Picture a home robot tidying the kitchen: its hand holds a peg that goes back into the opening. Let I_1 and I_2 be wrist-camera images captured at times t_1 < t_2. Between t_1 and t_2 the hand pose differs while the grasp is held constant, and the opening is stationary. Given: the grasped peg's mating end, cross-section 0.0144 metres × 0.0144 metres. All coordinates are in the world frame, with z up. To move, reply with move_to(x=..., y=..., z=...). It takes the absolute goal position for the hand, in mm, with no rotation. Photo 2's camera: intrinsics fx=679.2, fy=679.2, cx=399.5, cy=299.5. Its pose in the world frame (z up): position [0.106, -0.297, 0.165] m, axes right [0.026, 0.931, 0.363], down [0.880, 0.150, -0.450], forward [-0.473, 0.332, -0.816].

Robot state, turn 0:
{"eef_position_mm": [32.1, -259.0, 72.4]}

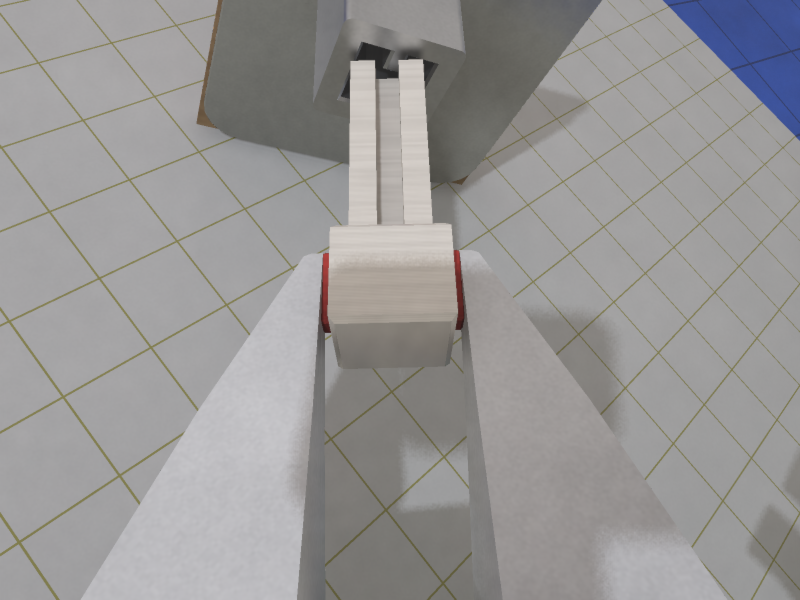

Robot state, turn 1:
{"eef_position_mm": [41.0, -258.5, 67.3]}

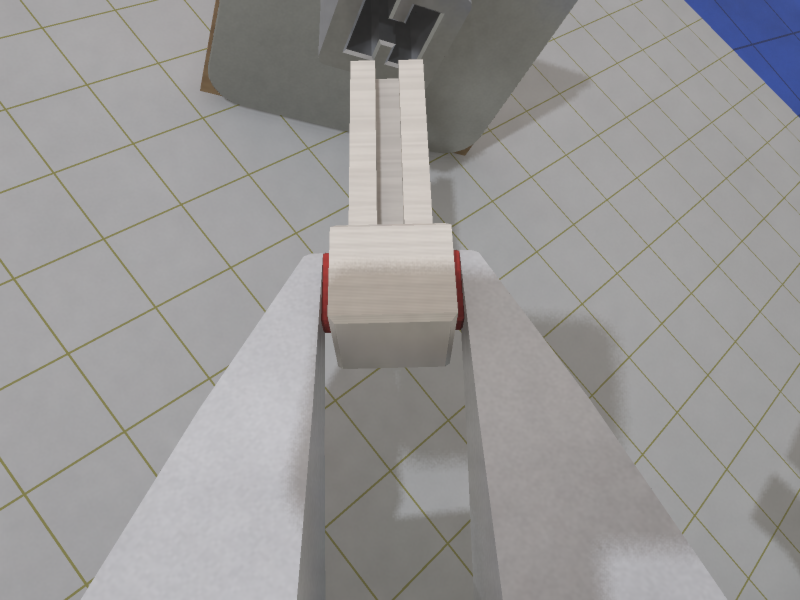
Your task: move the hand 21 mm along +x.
move_to(x=62.0, y=-258.5, z=67.3)
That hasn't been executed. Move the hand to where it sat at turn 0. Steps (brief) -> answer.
Now at [41.0, -258.5, 67.3]
Move by [-8.9, -0.5, 5.1]
x: 41.0 - 8.9 = 32.1
y: -258.5 - 0.5 = -259.0
z: 67.3 + 5.1 = 72.4
Answer: move_to(x=32.1, y=-259.0, z=72.4)
